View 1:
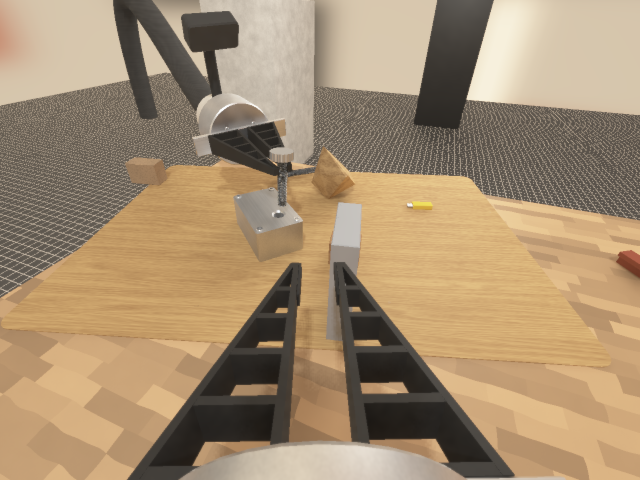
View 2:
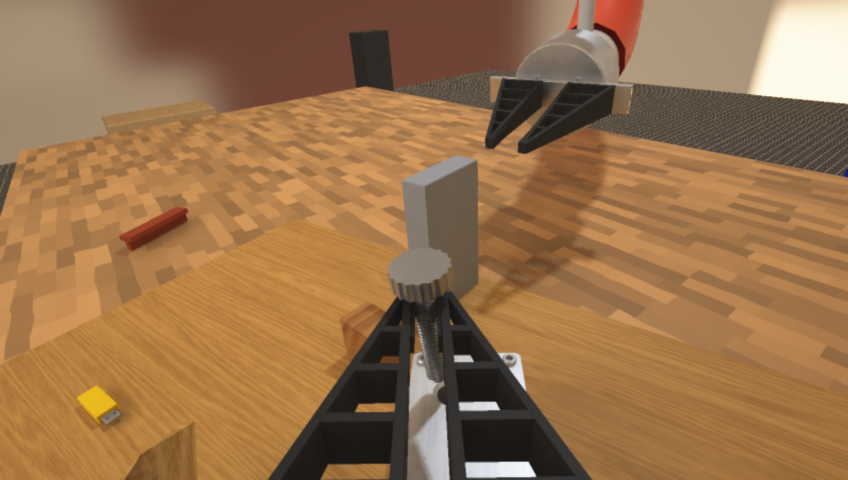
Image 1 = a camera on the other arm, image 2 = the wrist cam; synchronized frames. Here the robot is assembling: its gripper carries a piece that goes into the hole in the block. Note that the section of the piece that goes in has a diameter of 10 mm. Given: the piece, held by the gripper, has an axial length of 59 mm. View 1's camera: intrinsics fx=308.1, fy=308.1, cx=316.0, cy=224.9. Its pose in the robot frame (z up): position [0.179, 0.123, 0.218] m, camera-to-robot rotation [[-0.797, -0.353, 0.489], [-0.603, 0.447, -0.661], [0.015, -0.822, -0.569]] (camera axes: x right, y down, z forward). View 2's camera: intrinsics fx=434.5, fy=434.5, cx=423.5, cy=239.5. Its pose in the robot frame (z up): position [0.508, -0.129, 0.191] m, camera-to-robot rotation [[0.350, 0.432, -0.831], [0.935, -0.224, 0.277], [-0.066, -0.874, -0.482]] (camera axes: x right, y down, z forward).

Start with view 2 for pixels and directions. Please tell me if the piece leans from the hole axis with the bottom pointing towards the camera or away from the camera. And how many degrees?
3° away
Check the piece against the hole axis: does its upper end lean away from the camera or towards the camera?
towards
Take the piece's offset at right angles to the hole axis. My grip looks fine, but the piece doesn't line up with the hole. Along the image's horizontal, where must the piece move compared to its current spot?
To the right of it.
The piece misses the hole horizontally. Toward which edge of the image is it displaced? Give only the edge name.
left
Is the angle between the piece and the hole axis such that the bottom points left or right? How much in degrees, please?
4° right
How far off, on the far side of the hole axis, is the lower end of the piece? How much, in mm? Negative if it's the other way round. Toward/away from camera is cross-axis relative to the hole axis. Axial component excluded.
0.6
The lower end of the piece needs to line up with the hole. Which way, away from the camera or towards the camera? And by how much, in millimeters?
0.6 mm towards
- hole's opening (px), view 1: (278, 214)
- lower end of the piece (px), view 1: (282, 204)
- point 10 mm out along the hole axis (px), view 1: (278, 206)
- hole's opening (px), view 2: (449, 391)
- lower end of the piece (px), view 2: (438, 374)
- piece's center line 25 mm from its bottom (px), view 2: (430, 332)
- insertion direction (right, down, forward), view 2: [0.07, 0.87, 0.48]
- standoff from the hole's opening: 10.4 mm
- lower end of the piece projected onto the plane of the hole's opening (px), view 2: (439, 391)
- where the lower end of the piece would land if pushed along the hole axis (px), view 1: (282, 213)
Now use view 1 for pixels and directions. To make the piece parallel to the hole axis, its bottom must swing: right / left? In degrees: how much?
3° right
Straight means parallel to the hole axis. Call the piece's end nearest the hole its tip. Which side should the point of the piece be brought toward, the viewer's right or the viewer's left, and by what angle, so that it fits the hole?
The viewer's right, 3°
